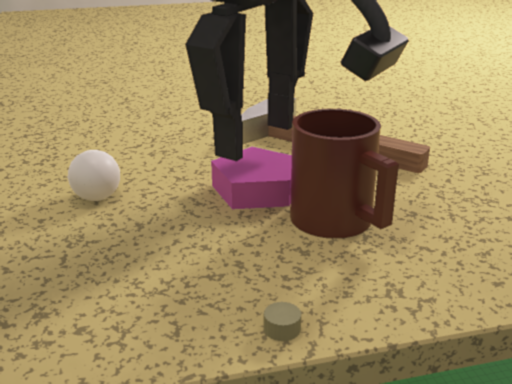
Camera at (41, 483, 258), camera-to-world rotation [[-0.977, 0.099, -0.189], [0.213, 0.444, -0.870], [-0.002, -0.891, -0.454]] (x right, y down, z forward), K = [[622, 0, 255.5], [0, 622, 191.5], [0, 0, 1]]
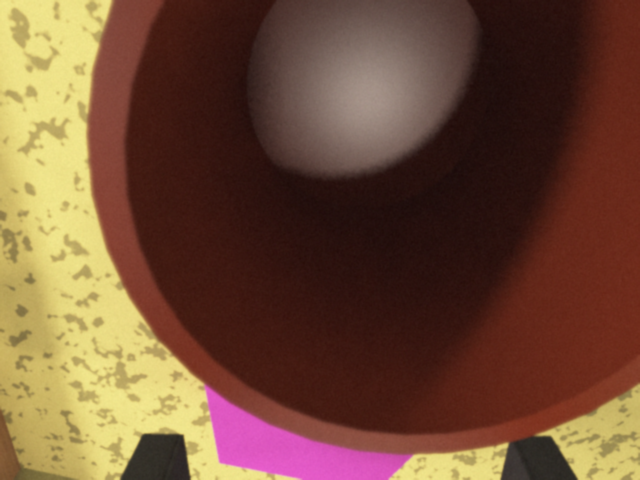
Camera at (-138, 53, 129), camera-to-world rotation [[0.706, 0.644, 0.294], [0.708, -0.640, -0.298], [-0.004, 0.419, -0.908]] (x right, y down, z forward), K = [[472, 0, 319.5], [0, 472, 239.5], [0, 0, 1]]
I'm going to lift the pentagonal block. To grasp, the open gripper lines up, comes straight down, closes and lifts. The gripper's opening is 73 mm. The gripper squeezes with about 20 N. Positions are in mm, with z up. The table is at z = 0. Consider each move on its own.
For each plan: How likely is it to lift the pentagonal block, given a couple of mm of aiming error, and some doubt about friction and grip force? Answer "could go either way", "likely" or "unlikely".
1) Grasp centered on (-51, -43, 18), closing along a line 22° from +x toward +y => likely
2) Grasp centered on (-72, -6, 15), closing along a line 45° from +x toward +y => unlikely
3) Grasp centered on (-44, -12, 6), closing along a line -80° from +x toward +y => likely
